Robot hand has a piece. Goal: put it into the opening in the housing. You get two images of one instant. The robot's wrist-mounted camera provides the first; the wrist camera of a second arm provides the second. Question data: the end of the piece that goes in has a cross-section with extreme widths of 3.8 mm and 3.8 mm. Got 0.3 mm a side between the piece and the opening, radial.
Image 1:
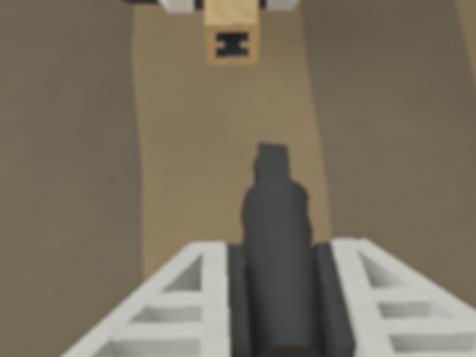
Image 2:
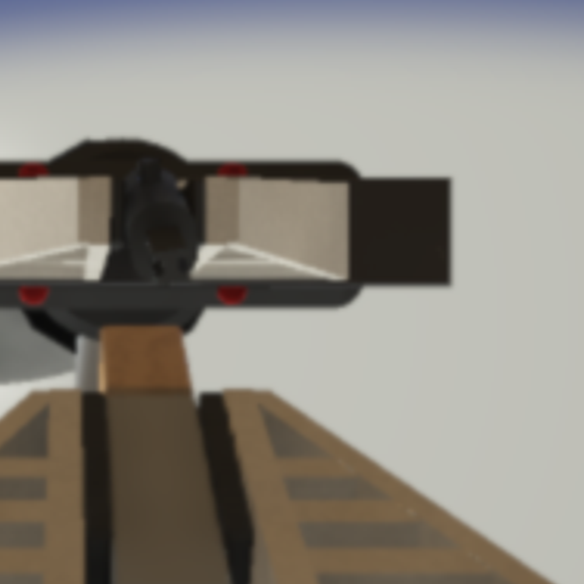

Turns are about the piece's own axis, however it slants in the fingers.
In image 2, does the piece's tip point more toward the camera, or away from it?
Toward

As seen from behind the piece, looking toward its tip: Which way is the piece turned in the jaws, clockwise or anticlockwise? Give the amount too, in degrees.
Clockwise, 9 degrees

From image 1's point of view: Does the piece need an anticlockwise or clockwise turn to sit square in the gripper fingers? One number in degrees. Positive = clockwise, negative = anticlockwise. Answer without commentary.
-9
